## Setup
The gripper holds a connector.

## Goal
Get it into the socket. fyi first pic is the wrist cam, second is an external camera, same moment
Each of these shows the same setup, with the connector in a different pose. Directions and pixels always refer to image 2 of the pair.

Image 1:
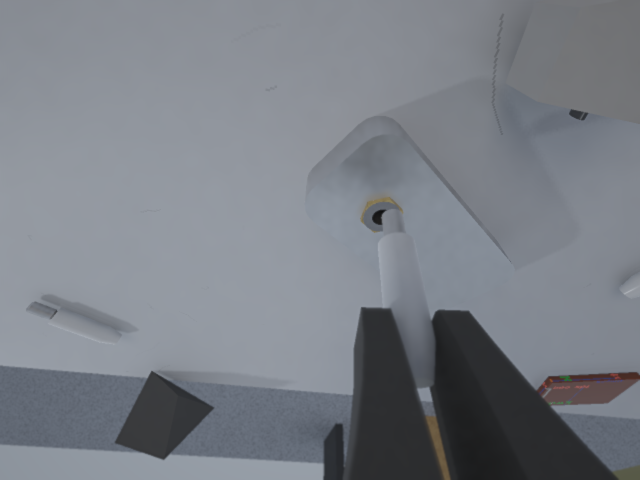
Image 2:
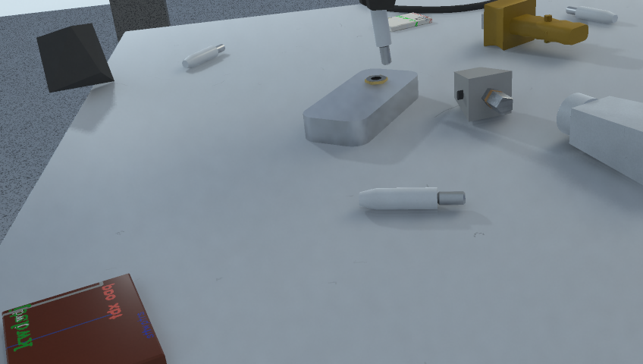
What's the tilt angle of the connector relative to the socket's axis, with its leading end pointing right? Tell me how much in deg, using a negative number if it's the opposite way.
+6
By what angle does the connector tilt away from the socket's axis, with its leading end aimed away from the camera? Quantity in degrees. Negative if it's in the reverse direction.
-1
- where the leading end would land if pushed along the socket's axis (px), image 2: (387, 76)

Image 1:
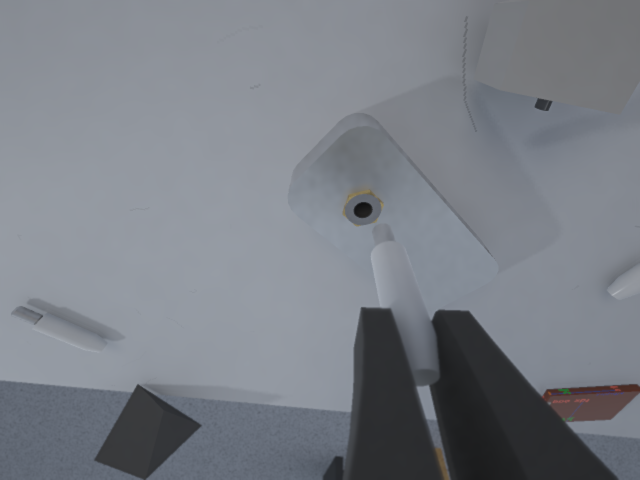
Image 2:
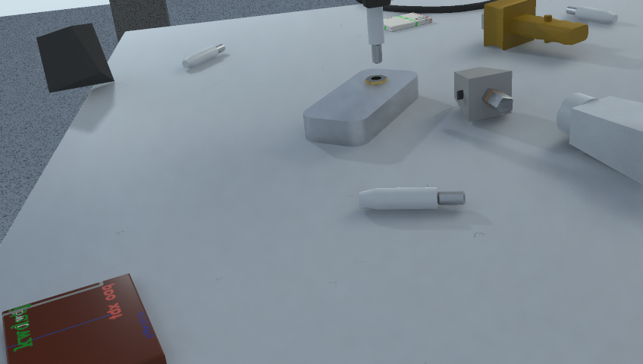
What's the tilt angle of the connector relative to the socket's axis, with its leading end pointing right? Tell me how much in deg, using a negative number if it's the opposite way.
0
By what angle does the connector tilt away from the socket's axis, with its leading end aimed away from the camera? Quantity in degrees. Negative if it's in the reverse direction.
0
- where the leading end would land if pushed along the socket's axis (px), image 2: (378, 80)

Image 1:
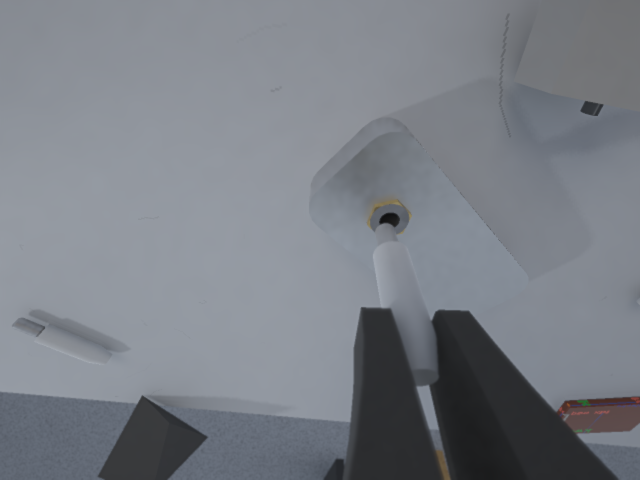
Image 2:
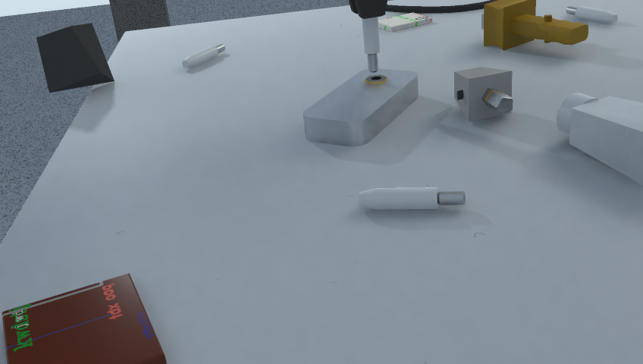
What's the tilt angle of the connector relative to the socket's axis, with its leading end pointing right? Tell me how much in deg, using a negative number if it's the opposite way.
0
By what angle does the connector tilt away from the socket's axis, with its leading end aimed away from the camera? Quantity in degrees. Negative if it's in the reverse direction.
-1
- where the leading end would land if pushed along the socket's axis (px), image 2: (373, 77)

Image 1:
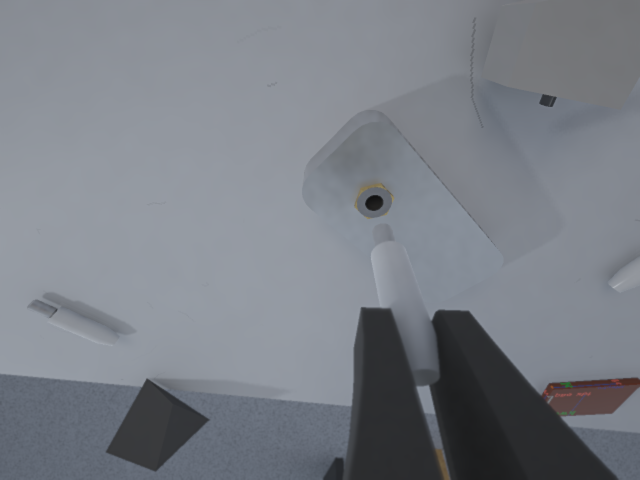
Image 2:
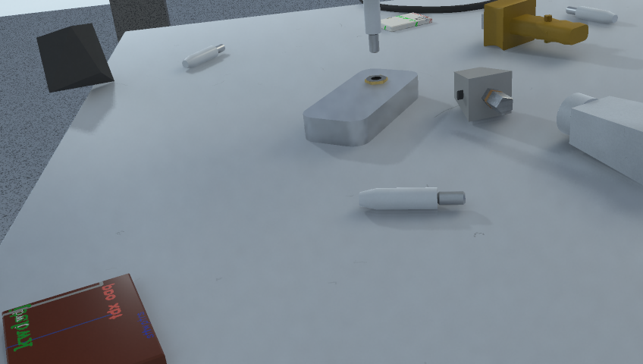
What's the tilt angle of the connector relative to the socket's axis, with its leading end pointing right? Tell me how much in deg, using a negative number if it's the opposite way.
0
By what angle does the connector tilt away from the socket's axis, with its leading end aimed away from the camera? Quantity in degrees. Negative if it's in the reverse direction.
0
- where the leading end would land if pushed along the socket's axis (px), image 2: (376, 78)

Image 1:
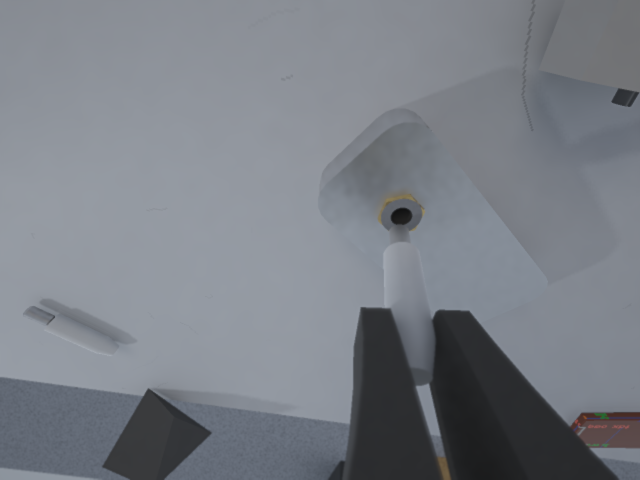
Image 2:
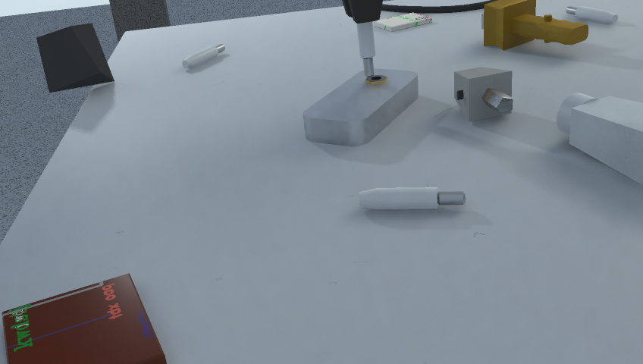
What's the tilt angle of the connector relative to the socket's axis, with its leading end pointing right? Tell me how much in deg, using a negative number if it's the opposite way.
+2
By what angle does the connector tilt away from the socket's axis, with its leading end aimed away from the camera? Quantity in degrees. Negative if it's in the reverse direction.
-6
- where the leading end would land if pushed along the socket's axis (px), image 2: (369, 79)

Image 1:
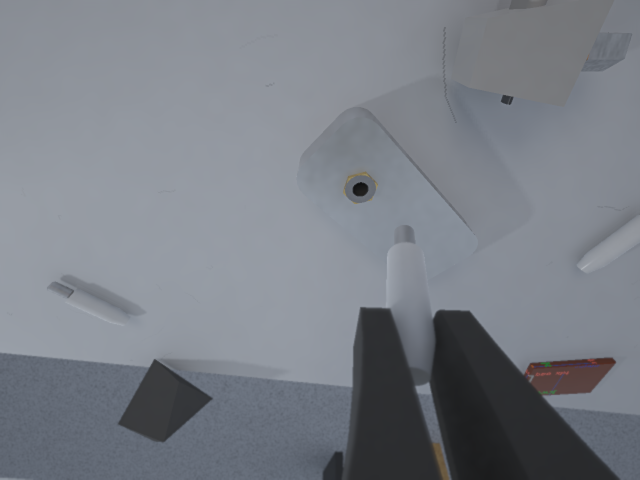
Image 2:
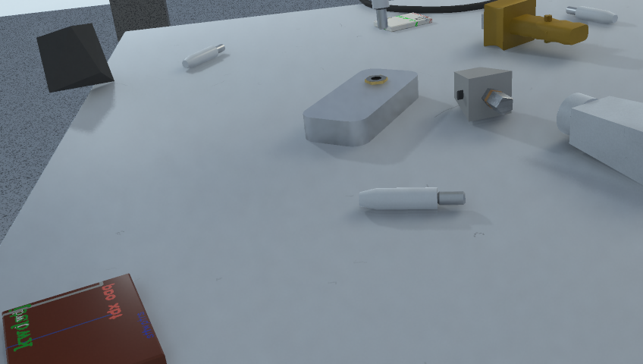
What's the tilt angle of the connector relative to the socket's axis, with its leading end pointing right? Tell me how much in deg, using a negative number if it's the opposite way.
+3
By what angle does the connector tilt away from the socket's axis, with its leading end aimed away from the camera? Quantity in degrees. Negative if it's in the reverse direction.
-10
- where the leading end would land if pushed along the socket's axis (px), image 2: (386, 82)
